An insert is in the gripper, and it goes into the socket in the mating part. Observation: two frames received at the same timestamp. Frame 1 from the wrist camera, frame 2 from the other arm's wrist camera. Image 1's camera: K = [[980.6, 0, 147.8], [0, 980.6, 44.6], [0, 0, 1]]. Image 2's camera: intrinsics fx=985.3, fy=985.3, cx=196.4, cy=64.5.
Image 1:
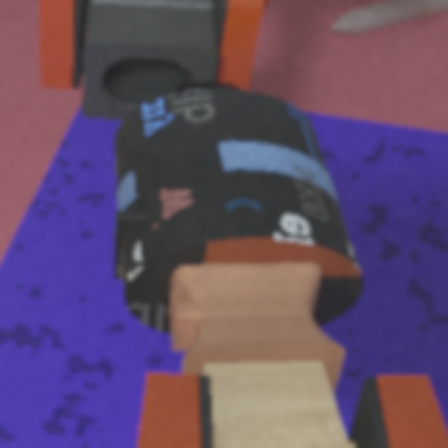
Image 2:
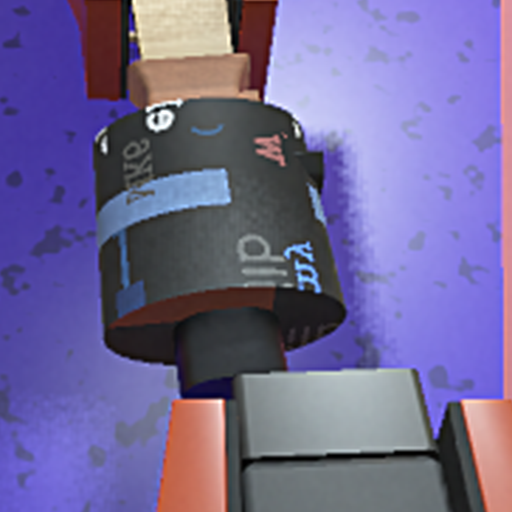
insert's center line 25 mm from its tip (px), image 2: (208, 207)
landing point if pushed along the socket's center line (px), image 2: (238, 418)
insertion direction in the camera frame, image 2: [0.04, 0.64, -0.77]
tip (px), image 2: (236, 393)
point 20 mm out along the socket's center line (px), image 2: (297, 266)
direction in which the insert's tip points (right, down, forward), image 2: [0.12, 0.73, -0.68]
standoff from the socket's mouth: 3.1 mm
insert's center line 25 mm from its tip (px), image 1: (231, 226)

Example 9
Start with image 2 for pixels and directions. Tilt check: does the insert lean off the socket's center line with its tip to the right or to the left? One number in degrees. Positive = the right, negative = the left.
3
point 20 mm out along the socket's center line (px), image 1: (146, 188)
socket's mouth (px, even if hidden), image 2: (320, 413)

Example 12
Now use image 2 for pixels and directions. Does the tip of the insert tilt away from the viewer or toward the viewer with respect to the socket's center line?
away

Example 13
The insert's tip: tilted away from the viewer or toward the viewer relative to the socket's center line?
away
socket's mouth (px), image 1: (147, 84)

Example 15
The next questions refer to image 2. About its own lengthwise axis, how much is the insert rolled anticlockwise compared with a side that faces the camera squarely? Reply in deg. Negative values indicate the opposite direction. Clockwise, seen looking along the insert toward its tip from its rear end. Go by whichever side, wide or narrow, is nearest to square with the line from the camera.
6
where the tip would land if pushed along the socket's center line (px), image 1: (207, 90)
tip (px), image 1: (207, 104)
